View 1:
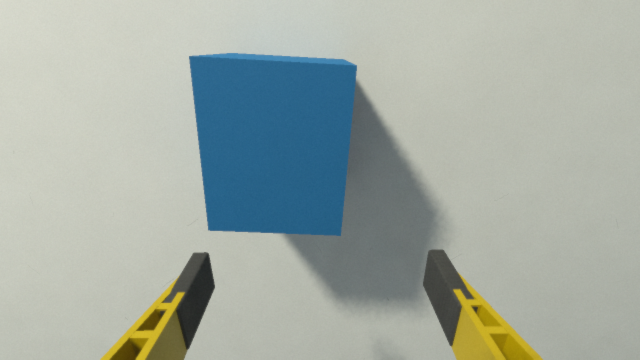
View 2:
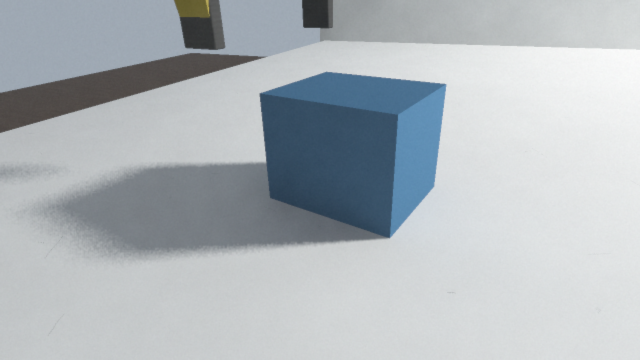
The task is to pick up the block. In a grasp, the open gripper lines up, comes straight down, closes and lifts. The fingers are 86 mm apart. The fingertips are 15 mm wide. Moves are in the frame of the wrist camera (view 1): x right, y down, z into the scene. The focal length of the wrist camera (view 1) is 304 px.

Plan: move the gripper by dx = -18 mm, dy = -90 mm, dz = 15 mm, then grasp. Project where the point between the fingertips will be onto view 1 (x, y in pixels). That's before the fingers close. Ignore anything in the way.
(279, 60)

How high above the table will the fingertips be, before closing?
41 mm

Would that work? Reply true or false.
true

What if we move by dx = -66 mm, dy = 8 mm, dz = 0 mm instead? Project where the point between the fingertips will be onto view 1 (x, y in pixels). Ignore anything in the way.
(156, 287)

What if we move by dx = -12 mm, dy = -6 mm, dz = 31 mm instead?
(295, 238)
